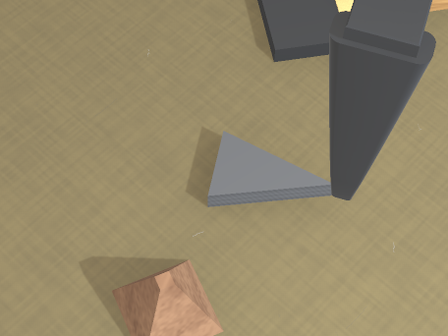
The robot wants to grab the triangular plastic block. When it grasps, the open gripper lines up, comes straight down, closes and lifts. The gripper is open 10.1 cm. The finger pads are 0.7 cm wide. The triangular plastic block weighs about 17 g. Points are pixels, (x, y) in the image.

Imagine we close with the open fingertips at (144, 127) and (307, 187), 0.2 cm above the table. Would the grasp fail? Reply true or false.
true
